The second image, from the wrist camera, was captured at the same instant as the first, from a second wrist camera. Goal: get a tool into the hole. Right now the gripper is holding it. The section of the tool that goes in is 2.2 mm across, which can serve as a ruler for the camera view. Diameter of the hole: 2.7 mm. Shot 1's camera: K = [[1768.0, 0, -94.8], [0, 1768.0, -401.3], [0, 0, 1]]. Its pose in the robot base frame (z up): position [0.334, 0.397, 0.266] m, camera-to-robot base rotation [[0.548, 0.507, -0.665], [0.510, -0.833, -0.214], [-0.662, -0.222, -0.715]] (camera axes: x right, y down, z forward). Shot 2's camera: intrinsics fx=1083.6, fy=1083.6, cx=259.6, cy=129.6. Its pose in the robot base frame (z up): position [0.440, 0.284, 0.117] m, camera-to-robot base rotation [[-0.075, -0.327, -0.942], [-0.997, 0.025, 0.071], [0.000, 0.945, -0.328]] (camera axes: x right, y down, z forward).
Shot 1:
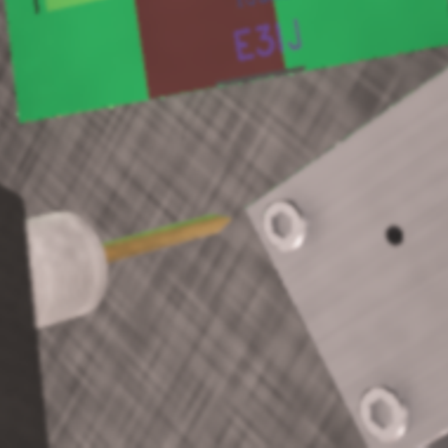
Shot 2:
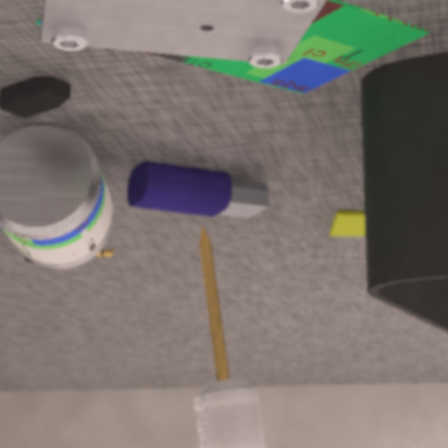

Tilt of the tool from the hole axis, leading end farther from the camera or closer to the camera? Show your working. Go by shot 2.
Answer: If it were straight, the tool would be seen about 76° from end-on
It's seen about 74° from end-on
Its rear end leans 76 - 74 = 2° closer to the camera, so its leading end points farther from the camera
Answer: farther

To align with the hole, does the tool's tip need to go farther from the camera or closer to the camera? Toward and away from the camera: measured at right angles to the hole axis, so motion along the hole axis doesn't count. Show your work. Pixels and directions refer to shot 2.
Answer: Shot 2: leading end at (202, 227), hole at (206, 28)
Shot 1: leading end at (230, 219), hole at (394, 235)
Let g be the gap along the axis, d the offset away from shot 2's camera, and s the offset to the right in shot 2
s ≈ -0.1 mm
In shot 2 it looks 35.7 mm out along the axis: 0.91 g + 0.41 d = 35.7
In shot 1 it looks -3.3 mm across the axis (down is positive): -0.83 d + 0.56 s = -3.3
Solving: g = 37.5 mm, d = 3.9 mm
Answer: closer

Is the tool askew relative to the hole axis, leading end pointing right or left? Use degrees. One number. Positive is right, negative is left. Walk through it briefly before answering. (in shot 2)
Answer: Leading end at (202, 227)
30 mm back along its center line: (225, 394)
If it were straight, that would be at (199, 397)
The difference has a component of 25.5 px right
At about 5.86 px/mm, that's 25.5 / 5.86 = 4.4 mm
Its rear end leans asin(4.4 / 30) = 8° that way, so its leading end points left
Answer: -8
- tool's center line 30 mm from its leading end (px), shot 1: (69, 262)
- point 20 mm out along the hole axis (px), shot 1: (321, 241)
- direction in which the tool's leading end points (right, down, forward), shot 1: [0.72, 0.08, 0.69]
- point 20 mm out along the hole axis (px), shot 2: (205, 128)
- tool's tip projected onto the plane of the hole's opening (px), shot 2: (206, 36)
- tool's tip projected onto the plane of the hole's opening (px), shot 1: (376, 211)

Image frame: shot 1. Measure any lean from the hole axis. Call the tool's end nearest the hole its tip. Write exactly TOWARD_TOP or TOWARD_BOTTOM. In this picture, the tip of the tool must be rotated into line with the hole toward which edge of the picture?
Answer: TOWARD_BOTTOM
